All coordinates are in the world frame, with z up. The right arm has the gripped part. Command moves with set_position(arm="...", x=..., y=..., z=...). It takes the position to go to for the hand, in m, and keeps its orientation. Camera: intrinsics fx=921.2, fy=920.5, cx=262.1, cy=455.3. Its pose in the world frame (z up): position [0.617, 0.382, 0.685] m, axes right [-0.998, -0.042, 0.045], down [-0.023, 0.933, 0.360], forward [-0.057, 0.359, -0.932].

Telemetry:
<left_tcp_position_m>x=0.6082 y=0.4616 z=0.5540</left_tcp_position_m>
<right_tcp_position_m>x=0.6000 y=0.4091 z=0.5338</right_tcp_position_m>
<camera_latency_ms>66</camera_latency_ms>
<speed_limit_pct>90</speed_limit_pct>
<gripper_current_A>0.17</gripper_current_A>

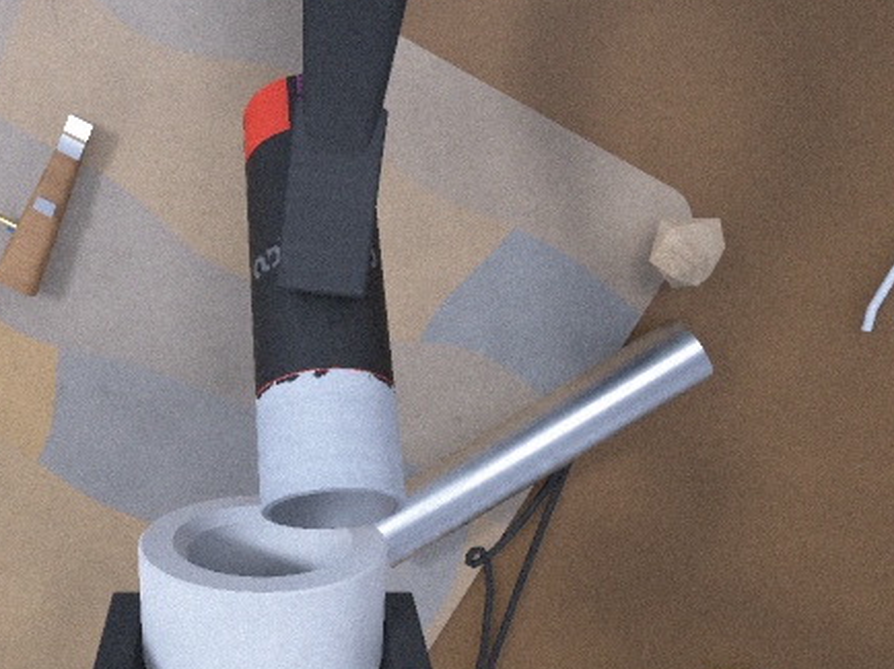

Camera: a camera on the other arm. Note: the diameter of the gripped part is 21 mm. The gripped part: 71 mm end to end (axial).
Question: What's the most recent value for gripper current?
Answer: 0.17 A

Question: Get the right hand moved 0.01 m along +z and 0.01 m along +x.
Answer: set_position(arm="right", x=0.6100, y=0.4091, z=0.5438)
